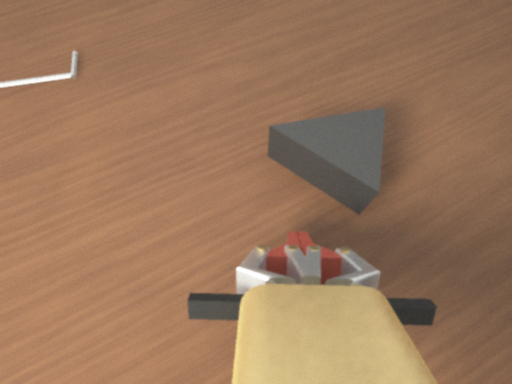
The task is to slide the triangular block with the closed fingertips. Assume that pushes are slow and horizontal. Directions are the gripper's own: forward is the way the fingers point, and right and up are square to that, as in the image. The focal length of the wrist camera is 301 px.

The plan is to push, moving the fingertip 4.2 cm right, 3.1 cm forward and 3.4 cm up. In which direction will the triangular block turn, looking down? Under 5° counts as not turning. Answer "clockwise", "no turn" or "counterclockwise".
counterclockwise
